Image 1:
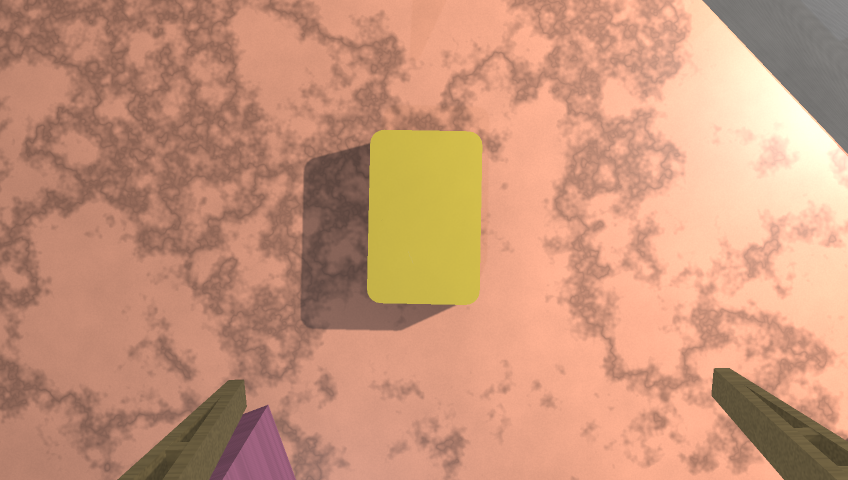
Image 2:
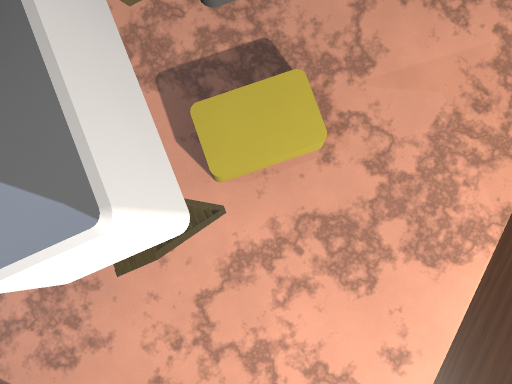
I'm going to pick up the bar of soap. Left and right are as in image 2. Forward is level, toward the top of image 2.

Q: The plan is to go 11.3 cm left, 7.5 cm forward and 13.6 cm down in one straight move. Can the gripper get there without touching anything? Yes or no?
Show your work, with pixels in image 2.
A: Path of the gripper's tip: (175, 103) to (20, 45)
Height above the table: 17.3 cm to 3.7 cm
Nothing is in the way.
Answer: Yes
